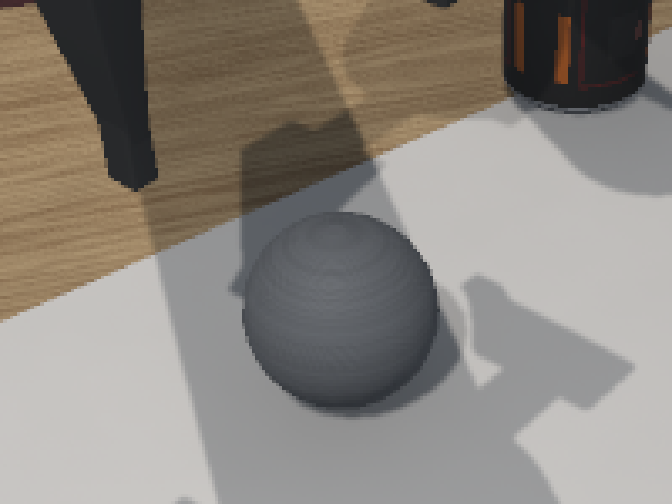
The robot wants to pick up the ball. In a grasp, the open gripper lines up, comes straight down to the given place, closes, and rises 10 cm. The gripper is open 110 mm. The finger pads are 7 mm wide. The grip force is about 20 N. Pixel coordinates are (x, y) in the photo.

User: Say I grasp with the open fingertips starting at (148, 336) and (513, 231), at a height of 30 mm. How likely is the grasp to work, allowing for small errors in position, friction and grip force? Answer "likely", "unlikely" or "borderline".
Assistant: likely
